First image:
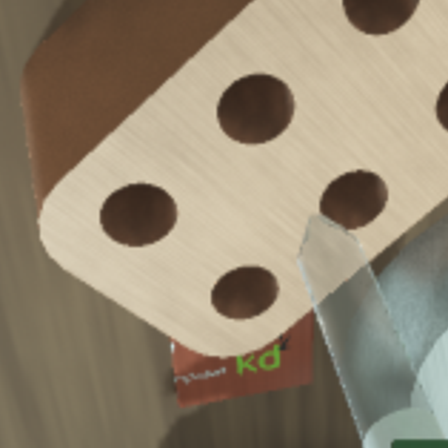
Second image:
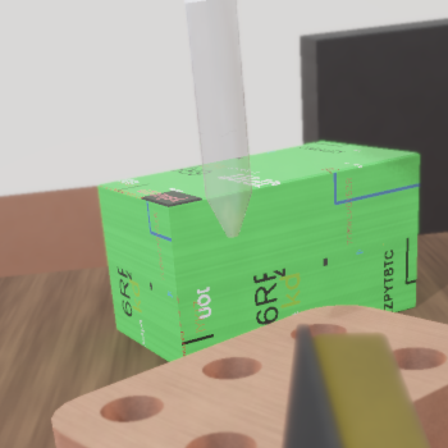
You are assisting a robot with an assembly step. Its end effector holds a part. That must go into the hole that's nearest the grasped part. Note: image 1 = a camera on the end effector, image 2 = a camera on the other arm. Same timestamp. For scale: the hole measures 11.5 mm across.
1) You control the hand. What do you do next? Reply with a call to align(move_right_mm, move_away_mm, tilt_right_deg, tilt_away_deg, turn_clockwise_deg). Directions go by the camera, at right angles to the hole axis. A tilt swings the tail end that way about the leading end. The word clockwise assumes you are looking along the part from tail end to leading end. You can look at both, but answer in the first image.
align(-1.2, -2.1, 2, -1, 0)
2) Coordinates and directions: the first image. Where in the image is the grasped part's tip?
(315, 219)
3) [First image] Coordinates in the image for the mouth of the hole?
(256, 109)
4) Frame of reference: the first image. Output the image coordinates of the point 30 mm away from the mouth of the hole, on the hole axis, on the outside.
(310, 231)
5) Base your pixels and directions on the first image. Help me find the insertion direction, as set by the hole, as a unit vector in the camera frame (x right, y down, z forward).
[-0.32, -0.66, 0.68]
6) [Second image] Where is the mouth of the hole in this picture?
(232, 368)
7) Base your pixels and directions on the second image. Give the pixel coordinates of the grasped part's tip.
(232, 235)
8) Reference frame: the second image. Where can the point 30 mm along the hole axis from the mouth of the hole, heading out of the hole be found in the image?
(220, 209)
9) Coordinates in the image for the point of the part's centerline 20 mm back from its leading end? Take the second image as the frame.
(221, 116)
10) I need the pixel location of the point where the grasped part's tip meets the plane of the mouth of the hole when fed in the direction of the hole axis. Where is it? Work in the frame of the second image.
(241, 370)
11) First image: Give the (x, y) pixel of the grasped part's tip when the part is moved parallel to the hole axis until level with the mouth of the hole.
(268, 118)
